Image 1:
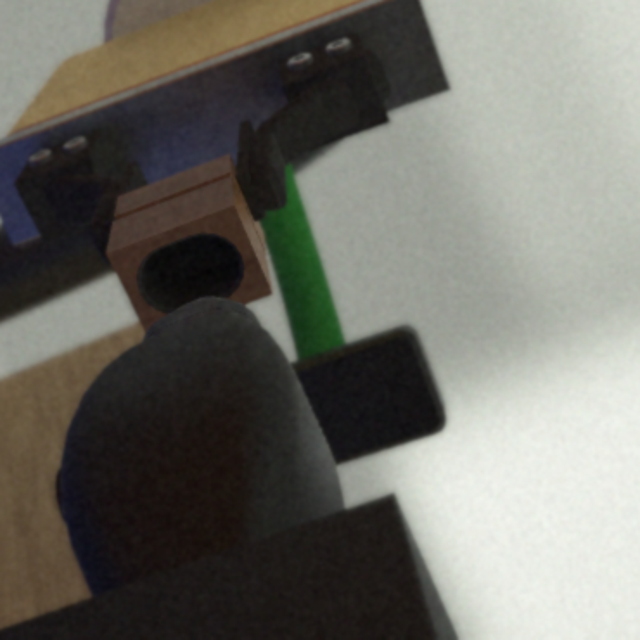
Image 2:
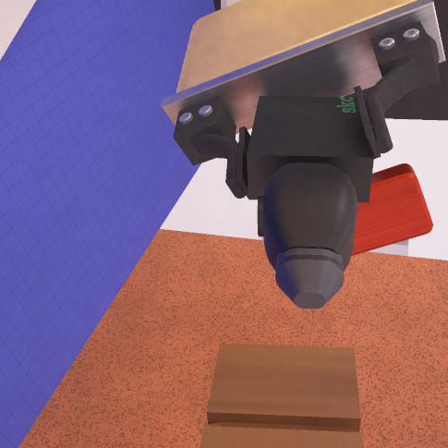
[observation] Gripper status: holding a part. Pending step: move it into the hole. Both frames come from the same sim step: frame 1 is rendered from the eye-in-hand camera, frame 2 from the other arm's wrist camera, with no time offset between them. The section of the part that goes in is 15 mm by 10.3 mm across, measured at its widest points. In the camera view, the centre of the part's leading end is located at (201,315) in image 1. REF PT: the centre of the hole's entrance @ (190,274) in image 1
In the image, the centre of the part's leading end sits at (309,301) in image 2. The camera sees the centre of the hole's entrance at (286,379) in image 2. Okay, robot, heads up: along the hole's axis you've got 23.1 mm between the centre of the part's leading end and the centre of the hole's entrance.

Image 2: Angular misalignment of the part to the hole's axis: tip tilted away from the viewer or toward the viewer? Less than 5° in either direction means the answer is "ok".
ok
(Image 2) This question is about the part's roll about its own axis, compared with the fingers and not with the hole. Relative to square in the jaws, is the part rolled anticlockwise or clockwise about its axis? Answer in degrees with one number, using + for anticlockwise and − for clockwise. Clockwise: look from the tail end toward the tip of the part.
22
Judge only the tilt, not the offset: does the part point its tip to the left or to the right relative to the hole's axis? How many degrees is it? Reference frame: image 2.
0°
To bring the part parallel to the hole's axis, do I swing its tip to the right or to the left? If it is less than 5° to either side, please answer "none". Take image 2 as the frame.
none
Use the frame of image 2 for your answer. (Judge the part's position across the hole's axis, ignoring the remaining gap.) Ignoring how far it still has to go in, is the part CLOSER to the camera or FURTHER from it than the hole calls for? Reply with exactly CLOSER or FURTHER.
FURTHER
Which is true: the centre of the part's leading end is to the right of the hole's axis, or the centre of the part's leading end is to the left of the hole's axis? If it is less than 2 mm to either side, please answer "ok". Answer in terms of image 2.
right
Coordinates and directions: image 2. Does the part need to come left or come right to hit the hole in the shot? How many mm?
Left, 3.9 mm
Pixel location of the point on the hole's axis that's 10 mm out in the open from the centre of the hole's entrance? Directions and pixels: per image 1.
(189,307)
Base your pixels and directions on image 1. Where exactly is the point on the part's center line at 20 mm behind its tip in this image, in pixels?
(203,417)
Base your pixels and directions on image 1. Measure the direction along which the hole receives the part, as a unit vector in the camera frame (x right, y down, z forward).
[-0.01, -0.31, 0.95]
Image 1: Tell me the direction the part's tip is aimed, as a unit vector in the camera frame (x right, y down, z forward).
[-0.02, -0.33, 0.94]
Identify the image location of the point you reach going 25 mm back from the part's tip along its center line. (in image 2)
(309,226)
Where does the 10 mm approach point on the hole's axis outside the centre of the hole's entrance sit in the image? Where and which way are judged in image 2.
(288,331)
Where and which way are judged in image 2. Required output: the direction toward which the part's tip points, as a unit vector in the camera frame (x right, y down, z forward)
[-0.06, 0.52, -0.85]
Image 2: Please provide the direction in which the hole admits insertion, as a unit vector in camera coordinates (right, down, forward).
[-0.06, 0.50, -0.87]
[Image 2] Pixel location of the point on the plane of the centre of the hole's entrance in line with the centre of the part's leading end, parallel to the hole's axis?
(310,401)
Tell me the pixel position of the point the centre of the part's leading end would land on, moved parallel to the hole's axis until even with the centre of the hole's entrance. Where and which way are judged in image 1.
(201,236)
